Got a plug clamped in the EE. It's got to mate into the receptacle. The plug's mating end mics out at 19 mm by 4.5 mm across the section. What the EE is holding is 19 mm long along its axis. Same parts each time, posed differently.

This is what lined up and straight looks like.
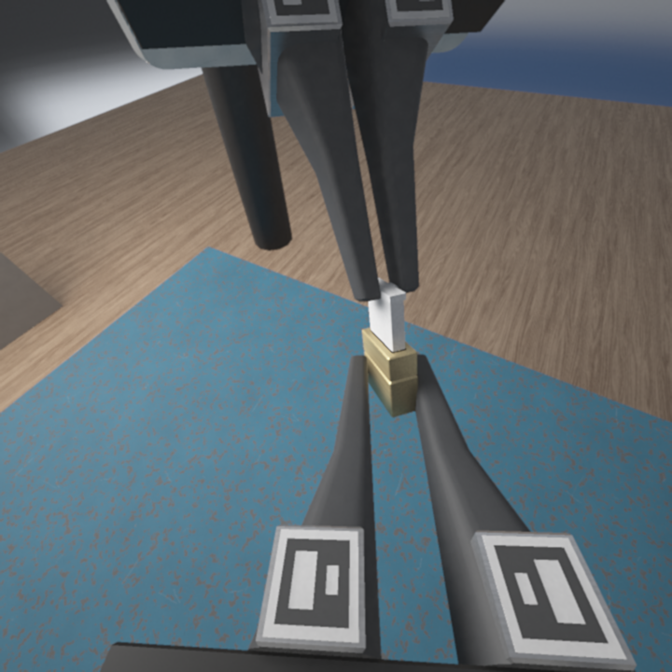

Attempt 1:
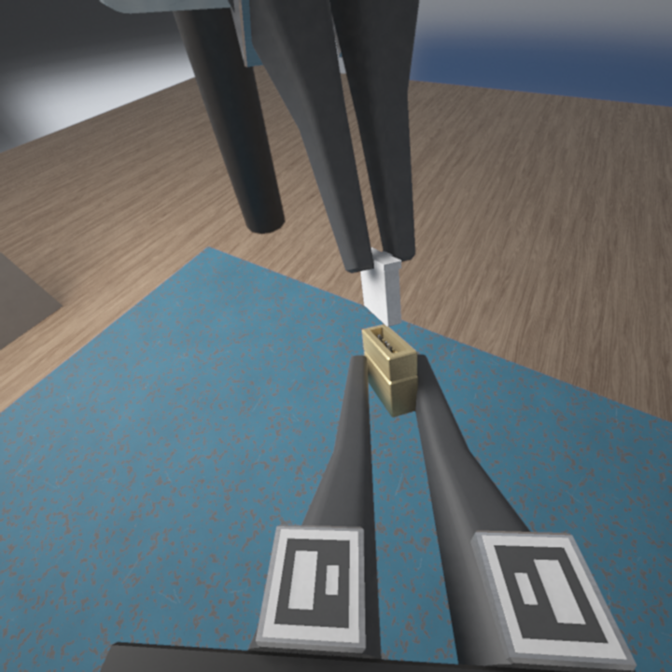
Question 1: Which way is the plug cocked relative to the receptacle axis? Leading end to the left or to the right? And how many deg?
1° right

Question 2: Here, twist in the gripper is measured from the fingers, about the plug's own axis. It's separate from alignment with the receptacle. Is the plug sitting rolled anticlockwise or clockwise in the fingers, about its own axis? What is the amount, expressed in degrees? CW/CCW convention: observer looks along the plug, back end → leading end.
0°

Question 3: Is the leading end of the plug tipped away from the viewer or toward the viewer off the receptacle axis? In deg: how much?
3° away

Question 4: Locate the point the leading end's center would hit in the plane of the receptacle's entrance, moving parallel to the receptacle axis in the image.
[383, 343]

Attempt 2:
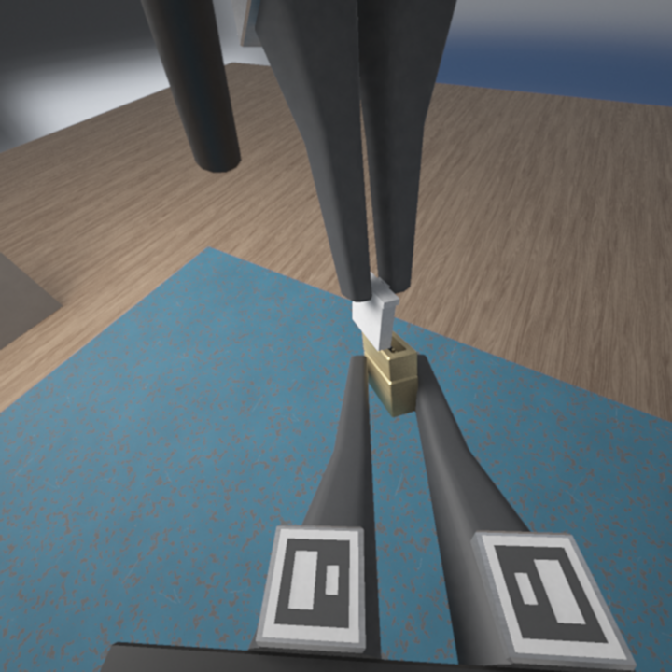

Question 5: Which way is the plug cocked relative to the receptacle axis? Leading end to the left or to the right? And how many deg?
7° left

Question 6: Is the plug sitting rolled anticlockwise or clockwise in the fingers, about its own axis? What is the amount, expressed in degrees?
0°

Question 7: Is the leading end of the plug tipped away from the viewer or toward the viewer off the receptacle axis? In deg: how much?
13° away

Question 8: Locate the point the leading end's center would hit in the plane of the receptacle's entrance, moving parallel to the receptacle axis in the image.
[371, 342]

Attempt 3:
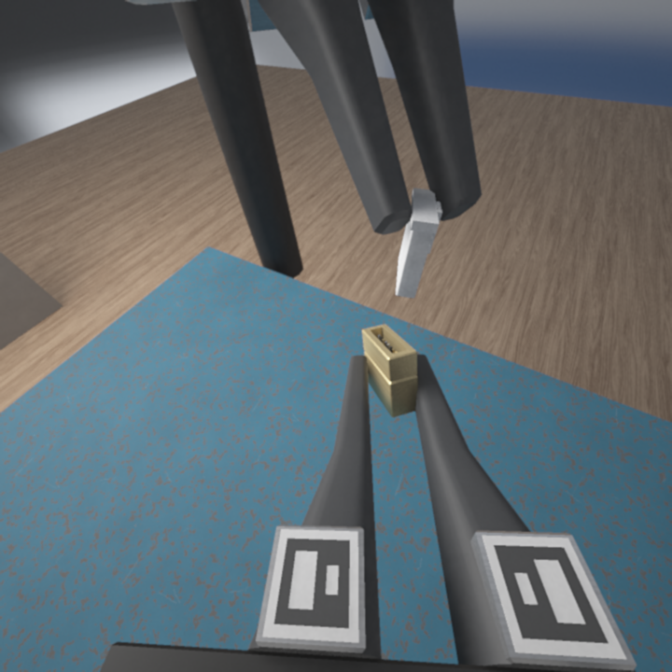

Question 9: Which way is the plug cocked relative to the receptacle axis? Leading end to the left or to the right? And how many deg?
13° left

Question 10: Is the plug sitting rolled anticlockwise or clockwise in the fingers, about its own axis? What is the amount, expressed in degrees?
29° clockwise

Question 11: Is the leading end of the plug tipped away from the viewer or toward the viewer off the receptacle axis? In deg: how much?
16° away

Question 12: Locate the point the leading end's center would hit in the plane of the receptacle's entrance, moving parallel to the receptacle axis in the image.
[408, 358]

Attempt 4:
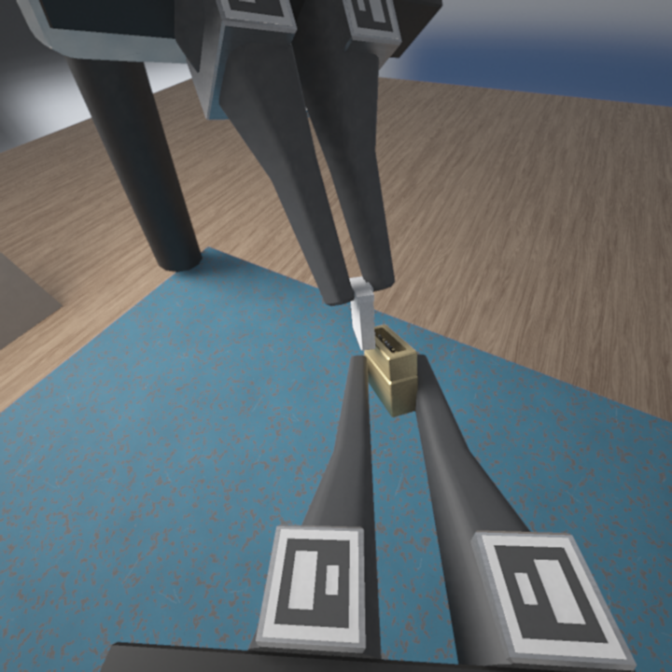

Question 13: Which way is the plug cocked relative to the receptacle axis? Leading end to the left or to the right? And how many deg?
1° left

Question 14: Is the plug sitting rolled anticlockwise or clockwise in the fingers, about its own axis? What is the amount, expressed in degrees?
28° clockwise

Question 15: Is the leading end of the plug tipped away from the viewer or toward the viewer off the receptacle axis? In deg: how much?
0°

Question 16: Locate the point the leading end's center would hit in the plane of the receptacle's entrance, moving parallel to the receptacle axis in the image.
[363, 338]

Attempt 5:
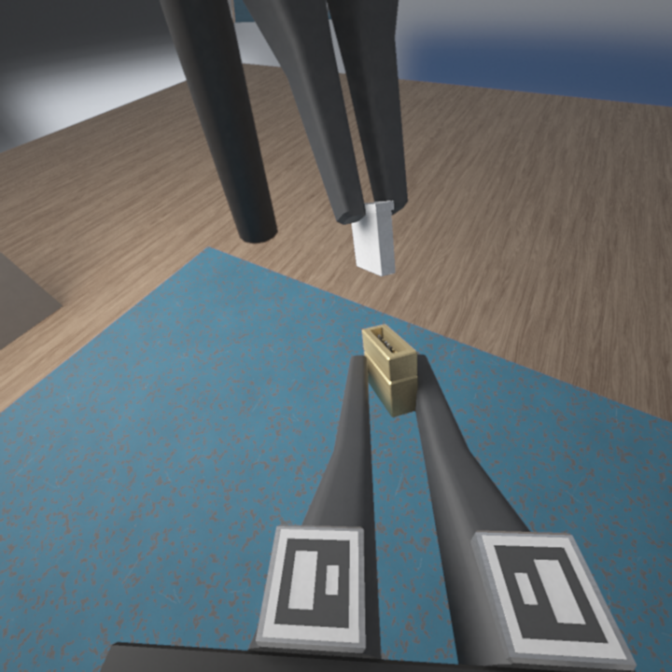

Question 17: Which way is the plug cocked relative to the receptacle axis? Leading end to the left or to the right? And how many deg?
1° right

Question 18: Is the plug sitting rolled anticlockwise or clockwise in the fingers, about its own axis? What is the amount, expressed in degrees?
0°

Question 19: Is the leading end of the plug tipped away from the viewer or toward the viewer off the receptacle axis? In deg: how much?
1° toward

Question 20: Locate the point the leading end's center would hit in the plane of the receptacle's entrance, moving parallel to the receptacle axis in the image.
[380, 340]

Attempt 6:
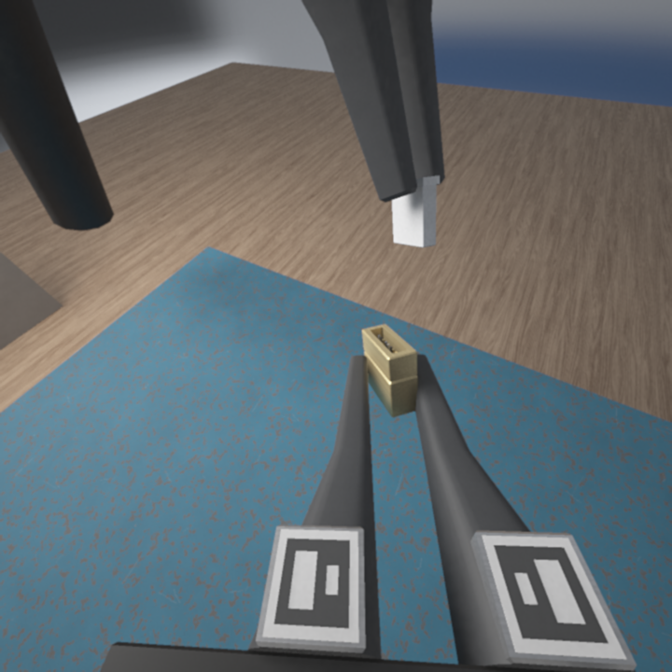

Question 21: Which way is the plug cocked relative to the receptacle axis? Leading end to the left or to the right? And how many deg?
0°

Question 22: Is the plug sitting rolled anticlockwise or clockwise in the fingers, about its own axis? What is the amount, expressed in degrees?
30° clockwise

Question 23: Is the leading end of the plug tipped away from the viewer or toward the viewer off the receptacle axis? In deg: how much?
2° toward

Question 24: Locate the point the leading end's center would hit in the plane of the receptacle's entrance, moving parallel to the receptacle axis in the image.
[414, 323]

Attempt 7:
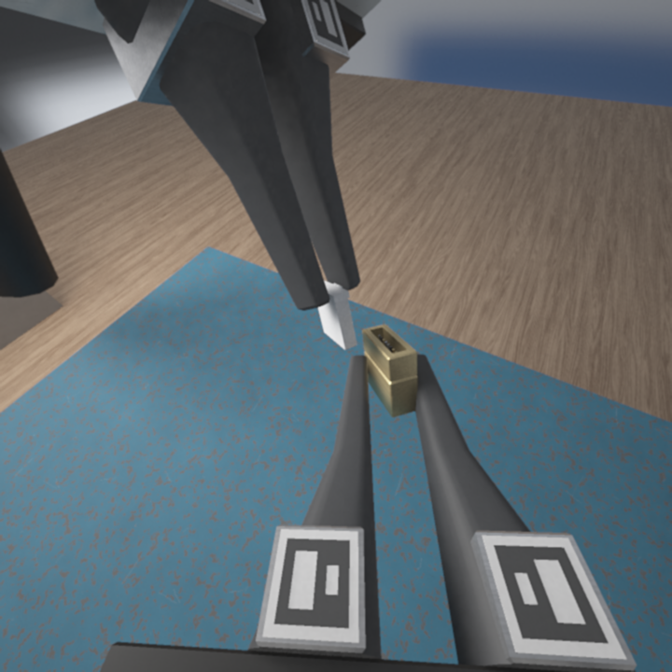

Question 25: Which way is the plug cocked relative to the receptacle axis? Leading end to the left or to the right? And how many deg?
4° right

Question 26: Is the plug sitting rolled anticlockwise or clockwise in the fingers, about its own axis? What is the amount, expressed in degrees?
31° clockwise

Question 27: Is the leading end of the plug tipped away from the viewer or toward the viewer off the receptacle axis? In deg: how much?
1° toward

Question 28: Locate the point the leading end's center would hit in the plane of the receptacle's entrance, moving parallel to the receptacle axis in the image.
[340, 341]
